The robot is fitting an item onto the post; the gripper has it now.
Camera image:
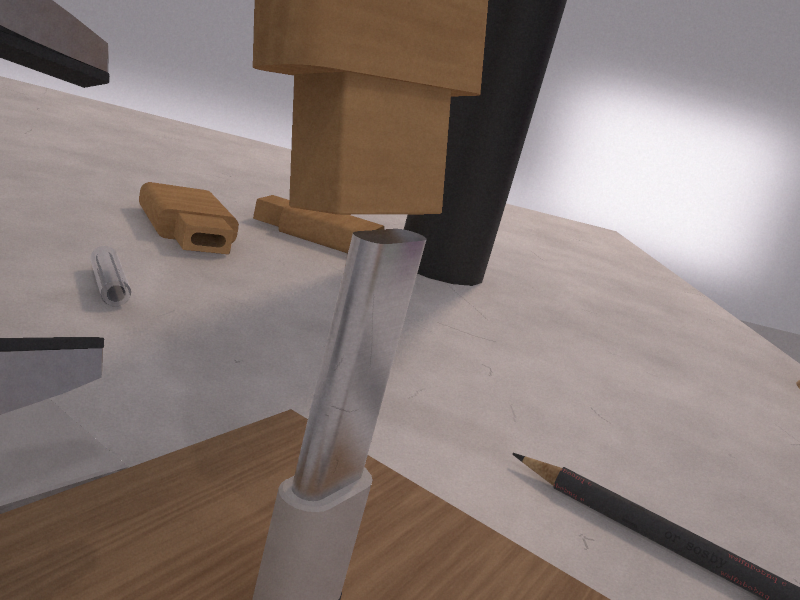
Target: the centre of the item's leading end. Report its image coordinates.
[367, 210]
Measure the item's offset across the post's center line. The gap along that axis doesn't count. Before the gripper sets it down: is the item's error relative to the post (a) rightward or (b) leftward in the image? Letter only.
b
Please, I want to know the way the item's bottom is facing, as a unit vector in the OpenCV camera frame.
[-0.07, 0.98, 0.19]
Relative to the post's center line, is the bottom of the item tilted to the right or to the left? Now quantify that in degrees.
right, 11°
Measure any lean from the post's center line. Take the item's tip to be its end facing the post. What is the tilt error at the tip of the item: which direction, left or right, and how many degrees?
Right, 11°
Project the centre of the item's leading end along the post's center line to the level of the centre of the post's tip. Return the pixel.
[364, 225]
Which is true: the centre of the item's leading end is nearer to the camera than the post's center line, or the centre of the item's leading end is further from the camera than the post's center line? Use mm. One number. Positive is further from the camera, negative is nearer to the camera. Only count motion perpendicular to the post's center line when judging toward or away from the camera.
3
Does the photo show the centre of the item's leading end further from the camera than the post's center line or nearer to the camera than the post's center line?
further
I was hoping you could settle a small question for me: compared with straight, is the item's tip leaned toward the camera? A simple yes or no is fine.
Yes
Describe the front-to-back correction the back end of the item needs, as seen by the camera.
Leaning toward the camera
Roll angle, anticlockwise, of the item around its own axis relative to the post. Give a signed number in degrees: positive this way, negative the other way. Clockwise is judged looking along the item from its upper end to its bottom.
-12
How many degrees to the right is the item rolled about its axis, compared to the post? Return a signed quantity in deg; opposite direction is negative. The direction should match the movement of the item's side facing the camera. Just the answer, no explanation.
-12
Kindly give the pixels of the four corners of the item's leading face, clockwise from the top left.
[286, 206], [391, 207], [444, 214], [338, 215]
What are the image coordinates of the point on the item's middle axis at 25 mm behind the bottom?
[377, 43]
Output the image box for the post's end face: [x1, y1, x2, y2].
[353, 228, 426, 244]
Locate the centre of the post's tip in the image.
[391, 236]
